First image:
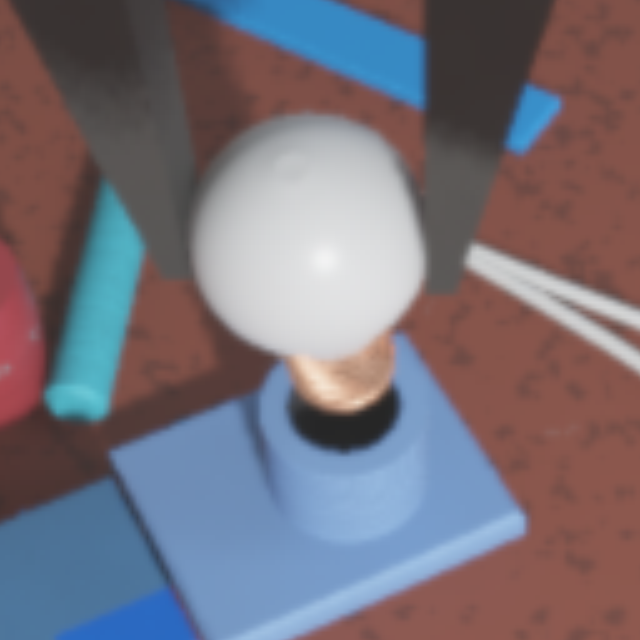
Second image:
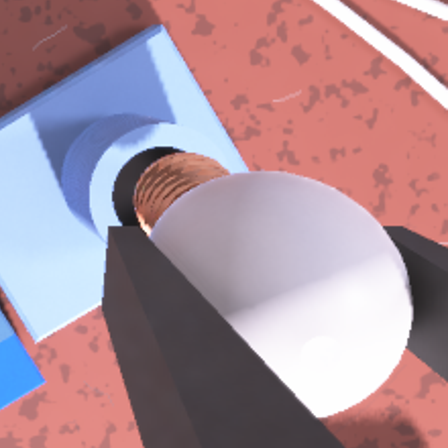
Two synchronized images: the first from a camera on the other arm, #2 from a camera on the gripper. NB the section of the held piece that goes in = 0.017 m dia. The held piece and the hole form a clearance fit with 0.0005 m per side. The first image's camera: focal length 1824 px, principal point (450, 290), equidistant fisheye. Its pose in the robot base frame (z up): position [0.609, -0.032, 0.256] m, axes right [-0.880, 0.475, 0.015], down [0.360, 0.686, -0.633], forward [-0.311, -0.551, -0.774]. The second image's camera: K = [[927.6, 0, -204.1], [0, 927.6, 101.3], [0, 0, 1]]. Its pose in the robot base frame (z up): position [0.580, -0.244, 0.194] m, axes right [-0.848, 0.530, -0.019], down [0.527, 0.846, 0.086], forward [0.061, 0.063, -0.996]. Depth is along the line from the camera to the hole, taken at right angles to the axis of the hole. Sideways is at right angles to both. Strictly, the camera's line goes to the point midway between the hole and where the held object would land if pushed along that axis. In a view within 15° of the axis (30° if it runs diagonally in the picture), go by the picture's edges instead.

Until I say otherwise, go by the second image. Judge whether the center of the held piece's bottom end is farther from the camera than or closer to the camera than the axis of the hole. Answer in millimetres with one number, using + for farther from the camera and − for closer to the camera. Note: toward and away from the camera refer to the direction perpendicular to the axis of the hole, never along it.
-0.8
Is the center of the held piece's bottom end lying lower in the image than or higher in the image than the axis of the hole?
higher
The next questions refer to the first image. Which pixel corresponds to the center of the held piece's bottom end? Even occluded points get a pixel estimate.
(342, 362)
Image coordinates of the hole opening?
(343, 405)
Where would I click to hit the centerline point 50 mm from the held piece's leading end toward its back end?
(295, 181)
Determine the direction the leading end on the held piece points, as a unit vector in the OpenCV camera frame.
[0.07, 0.50, 0.86]
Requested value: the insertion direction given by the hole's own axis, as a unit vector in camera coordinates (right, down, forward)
[-0.01, 0.63, 0.77]
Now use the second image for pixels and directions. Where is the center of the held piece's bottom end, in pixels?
(181, 196)
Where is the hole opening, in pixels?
(162, 195)
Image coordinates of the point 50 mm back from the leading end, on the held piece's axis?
(310, 341)
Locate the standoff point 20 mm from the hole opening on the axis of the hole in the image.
(208, 218)
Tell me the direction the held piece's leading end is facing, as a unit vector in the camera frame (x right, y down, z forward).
[0.09, -0.25, 0.96]
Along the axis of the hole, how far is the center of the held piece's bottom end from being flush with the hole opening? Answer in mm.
9.2 mm
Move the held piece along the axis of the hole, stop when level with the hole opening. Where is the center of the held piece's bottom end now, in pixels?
(161, 187)
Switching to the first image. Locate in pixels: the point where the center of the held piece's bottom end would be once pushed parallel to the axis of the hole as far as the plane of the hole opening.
(344, 398)
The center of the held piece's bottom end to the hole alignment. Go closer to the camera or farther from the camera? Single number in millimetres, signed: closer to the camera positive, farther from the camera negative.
1.5
